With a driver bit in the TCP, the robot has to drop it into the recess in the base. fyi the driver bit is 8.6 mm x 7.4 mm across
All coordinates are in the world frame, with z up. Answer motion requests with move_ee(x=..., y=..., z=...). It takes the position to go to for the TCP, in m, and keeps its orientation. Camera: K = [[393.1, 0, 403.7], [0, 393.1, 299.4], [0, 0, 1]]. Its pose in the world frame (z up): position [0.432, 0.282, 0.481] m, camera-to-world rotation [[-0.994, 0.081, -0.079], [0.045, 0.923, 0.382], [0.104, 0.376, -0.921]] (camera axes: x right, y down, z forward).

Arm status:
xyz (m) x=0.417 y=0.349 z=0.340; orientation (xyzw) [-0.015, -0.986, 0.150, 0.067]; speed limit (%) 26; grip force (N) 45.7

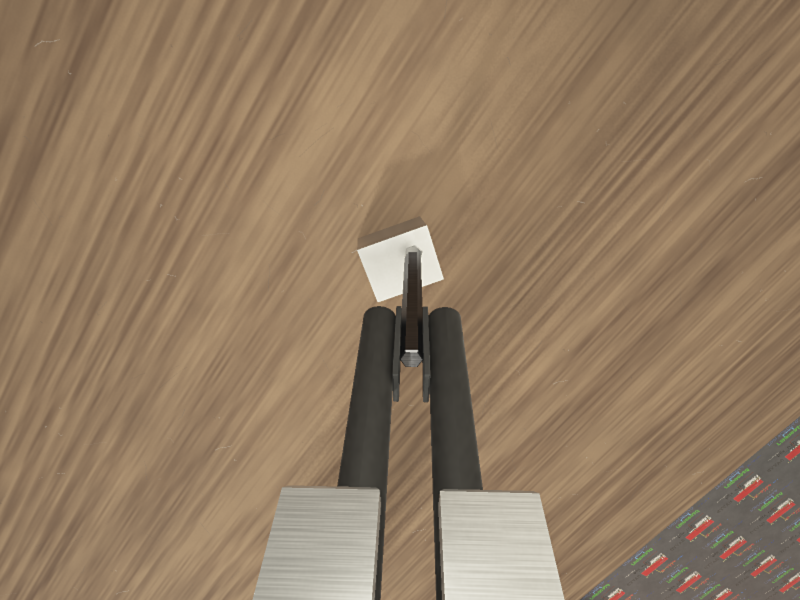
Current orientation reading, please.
[-0.015, -0.986, 0.150, 0.067]

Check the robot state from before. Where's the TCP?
x=0.417 y=0.349 z=0.340

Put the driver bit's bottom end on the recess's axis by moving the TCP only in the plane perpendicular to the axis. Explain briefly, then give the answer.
Now at x=0.417 y=0.349 z=0.340
Move by x=-0.001 y=0.000 z=0.000
x: 0.417 - 0.001 = 0.416
y: 0.349 + 0.000 = 0.349
z: 0.340 + 0.000 = 0.340
So: move_ee(x=0.416, y=0.349, z=0.340)
